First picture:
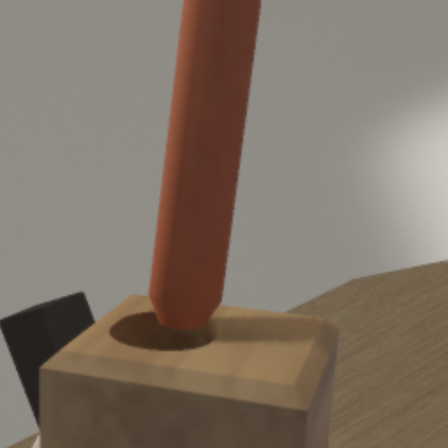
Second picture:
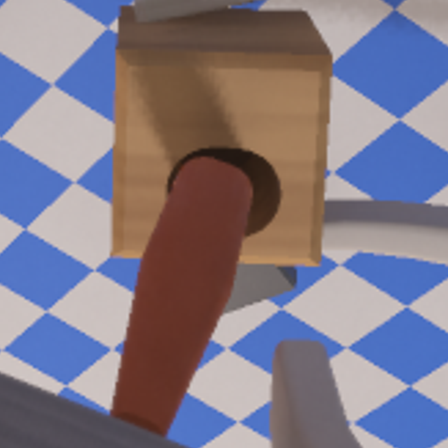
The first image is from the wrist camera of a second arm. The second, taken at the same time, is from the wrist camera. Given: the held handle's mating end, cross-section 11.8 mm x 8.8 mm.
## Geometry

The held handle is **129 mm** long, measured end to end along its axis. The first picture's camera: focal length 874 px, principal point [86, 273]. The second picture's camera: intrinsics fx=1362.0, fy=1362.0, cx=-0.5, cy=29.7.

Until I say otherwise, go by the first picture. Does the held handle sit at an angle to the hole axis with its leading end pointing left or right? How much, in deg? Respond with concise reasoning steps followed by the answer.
Leading end at [182, 324]
30 mm back along its center line: [209, 110]
If it were straight, that would be at [192, 109]
The difference has a component of 17.6 px right
At about 7.49 px/mm, that's 17.6 / 7.49 = 2.3 mm
Its tail end leans asin(2.3 / 30) = 4° that way, so its leading end points left
Final answer: left, 4°
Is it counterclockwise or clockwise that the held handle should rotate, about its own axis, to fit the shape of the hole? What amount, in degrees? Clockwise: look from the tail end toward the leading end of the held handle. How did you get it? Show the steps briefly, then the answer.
Across its leading end, its midline runs from [166, 320] to [198, 328]
Matched to the hole, that would run from [164, 321] to [200, 328]
So it's rolled about 16° clockwise
Final answer: counterclockwise, 16°
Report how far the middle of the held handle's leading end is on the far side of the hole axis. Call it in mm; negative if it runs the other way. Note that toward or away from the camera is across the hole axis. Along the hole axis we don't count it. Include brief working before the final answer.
The first picture: leading end at [182, 324], hole at [165, 329]
The second picture: leading end at [216, 181], hole at [223, 193]
Let g be the gap along the axis, d the offset away from the first picture's camera, and s the offset to the right in the first picture
s ≈ 2.3 mm
In the first picture it looks 0.8 mm out along the axis: 0.95 g + 0.31 d = 0.8
In the second picture it looks -0.8 mm across the axis (right is positive): -1.0 d - 0.07 s = -0.8
Solving: g = 0.6 mm, d = 0.6 mm
Final answer: 0.6
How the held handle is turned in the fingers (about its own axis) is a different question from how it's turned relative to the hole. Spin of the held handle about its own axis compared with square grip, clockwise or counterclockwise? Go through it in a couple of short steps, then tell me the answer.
Across its leading end, its midline runs from [166, 320] to [198, 328]
Square in the fingers, that would run from [164, 321] to [200, 328]
So it's rolled about 16° clockwise
Final answer: clockwise
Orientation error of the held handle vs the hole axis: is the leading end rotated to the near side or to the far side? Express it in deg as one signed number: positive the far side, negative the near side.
-7
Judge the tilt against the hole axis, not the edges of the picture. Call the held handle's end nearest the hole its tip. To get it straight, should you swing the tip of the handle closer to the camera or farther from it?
farther
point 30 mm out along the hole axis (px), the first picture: [174, 114]
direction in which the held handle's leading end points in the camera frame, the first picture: [-0.11, 0.98, 0.15]
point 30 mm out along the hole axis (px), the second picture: [235, 265]
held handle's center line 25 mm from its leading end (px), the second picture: [200, 229]
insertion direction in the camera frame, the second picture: [0.10, -0.21, 0.97]
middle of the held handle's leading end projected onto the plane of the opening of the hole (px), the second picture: [216, 180]
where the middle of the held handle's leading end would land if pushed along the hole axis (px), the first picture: [181, 329]
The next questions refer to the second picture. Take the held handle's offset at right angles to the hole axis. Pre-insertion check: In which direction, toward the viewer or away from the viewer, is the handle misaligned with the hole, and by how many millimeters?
Toward the viewer, 2.3 mm
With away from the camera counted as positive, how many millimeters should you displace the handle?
2.3 mm
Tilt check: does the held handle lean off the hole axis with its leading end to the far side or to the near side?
far side
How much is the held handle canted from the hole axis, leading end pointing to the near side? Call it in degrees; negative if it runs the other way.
-4
